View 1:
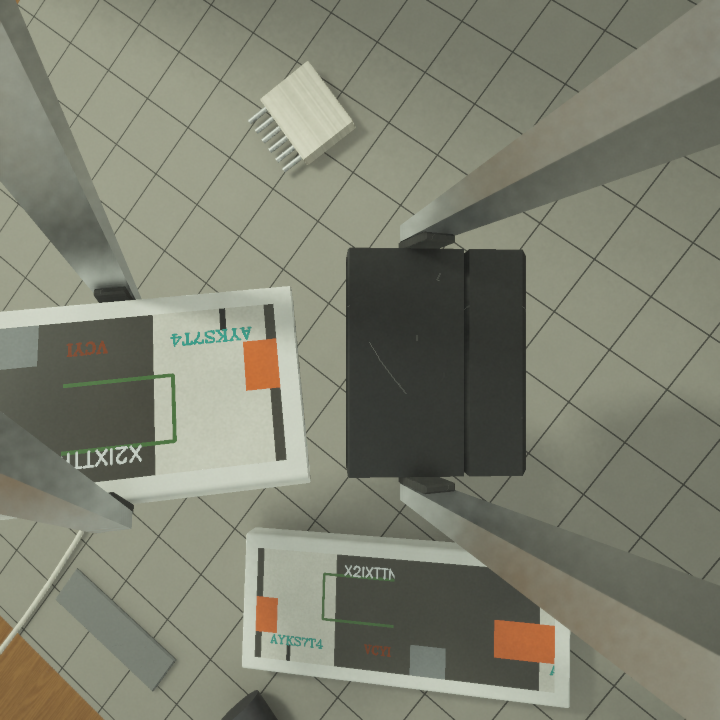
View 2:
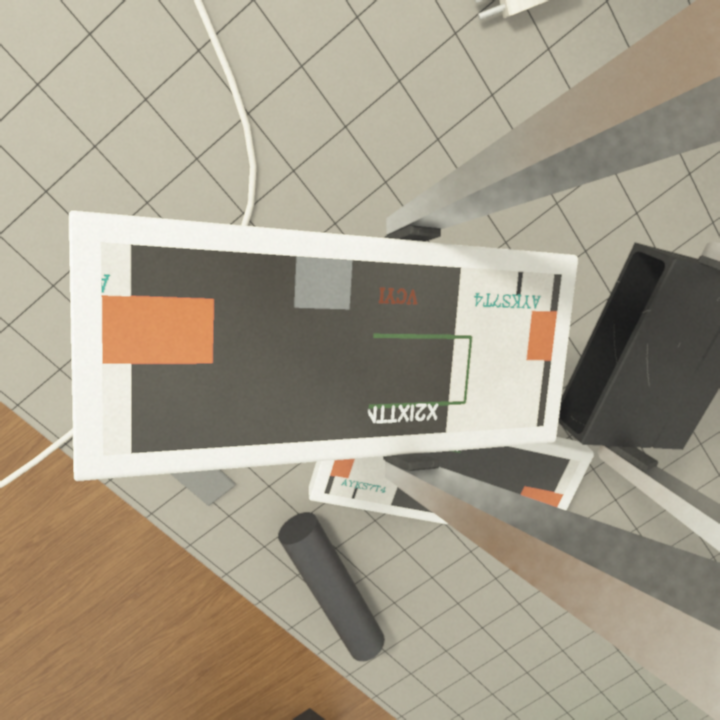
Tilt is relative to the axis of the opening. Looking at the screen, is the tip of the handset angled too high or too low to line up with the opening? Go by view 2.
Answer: Too high

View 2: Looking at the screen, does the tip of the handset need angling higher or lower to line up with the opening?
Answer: Lower

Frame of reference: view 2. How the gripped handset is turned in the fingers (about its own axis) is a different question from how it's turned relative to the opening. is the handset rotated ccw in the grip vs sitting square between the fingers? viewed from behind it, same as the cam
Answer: no

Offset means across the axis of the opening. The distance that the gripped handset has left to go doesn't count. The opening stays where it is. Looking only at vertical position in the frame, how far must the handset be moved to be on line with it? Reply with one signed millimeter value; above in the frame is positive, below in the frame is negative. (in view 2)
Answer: +2.8 mm

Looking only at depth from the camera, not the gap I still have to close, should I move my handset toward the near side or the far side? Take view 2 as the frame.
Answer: Toward the near side.

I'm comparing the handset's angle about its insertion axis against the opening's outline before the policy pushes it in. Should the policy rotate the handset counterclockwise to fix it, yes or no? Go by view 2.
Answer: No.

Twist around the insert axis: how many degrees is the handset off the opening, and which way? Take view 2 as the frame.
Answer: 17°, counterclockwise

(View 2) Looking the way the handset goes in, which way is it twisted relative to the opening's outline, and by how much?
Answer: Counterclockwise, 17°
